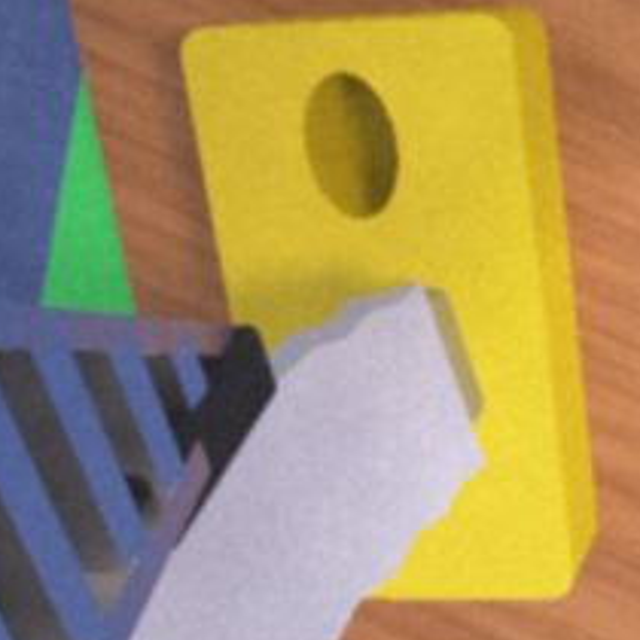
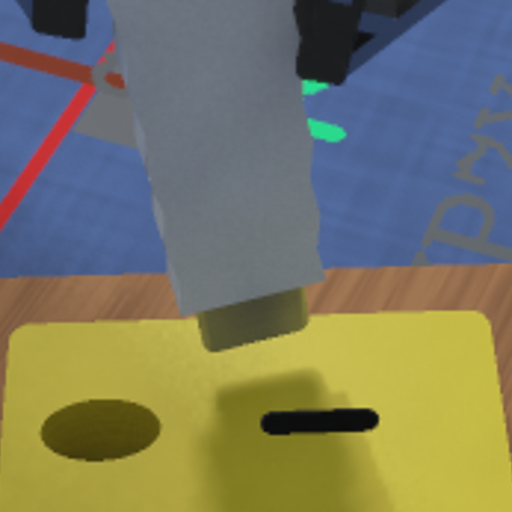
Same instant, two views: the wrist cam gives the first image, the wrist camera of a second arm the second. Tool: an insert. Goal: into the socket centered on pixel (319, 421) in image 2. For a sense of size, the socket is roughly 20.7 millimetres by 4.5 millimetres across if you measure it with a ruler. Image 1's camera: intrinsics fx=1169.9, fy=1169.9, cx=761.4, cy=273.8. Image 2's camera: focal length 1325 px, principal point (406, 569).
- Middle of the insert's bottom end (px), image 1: (456, 351)
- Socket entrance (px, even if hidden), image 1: (390, 402)
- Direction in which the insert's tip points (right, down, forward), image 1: [0.09, -0.22, 0.97]
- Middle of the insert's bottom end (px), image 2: (256, 335)
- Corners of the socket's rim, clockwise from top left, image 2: (262, 413), (375, 408), (377, 429), (262, 433)
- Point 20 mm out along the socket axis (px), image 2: (319, 348)
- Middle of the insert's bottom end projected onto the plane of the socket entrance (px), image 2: (258, 361)
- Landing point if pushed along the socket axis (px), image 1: (473, 333)
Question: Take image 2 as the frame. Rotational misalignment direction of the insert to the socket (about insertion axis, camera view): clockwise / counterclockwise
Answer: counterclockwise
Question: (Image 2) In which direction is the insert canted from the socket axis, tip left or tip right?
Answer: Right
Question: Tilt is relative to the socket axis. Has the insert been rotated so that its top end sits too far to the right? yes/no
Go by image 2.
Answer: no
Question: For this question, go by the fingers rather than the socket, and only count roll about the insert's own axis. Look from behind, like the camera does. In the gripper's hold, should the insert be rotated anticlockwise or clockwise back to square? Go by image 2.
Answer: It should be rotated clockwise by 13 degrees.
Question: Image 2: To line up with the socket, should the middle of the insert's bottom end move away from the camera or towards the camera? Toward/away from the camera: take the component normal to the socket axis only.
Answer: Towards
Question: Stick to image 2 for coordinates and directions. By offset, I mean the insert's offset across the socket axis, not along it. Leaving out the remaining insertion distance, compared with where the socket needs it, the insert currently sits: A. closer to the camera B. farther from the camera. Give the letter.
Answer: B
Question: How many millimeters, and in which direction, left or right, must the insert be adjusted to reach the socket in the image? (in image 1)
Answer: 13.5 mm, left
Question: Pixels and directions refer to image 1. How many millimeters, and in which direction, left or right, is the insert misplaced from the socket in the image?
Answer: 13.5 mm, right
